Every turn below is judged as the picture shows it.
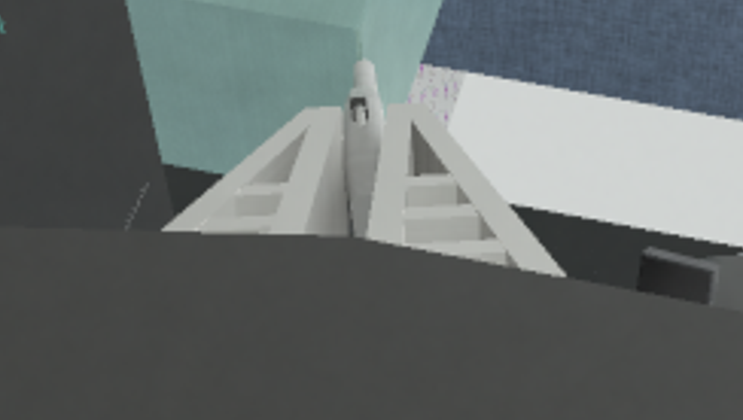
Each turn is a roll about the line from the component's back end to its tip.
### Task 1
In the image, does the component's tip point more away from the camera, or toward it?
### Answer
Away

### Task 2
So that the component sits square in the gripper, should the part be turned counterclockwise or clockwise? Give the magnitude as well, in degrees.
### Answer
5° clockwise
